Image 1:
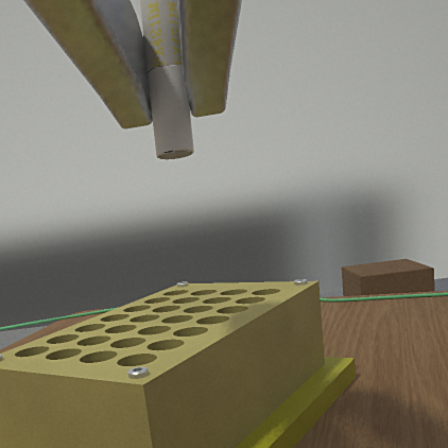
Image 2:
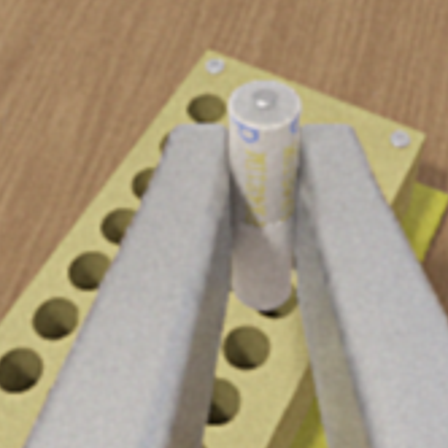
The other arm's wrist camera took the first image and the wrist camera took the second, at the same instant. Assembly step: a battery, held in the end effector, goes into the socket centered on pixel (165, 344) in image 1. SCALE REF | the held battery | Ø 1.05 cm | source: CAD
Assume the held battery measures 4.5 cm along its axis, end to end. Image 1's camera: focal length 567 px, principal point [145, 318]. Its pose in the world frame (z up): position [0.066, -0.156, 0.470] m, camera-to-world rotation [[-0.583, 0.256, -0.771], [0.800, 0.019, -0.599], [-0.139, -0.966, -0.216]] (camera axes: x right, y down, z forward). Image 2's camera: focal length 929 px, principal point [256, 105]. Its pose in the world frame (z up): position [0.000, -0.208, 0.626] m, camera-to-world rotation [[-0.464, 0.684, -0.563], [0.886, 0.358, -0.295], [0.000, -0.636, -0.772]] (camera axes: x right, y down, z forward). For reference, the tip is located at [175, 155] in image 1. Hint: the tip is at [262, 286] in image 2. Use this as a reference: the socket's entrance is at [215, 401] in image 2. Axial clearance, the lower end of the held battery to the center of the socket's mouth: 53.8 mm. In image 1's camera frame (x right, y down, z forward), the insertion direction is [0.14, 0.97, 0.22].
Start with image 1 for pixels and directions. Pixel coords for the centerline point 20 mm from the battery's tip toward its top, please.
[167, 81]
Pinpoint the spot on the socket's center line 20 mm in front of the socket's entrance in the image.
[156, 279]
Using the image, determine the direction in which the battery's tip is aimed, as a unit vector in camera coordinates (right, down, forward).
[0.11, 0.99, 0.07]
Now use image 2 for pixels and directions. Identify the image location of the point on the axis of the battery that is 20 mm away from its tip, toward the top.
[263, 211]
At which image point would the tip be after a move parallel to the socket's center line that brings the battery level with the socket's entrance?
[260, 404]
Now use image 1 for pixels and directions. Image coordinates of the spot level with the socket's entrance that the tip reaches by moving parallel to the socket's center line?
[198, 342]
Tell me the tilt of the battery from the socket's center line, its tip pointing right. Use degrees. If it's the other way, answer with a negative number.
-1
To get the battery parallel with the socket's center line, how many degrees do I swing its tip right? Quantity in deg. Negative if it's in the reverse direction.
1
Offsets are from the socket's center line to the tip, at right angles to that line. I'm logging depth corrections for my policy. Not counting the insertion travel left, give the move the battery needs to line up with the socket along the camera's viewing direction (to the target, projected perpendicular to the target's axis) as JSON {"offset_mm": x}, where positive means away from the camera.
{"offset_mm": 2}
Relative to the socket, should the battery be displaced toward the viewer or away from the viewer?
Away from the viewer
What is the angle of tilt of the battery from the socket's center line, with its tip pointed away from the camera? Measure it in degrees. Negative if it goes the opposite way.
-8
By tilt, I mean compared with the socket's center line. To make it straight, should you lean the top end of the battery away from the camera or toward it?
toward
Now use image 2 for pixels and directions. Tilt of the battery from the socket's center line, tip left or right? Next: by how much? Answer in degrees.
1 degree left
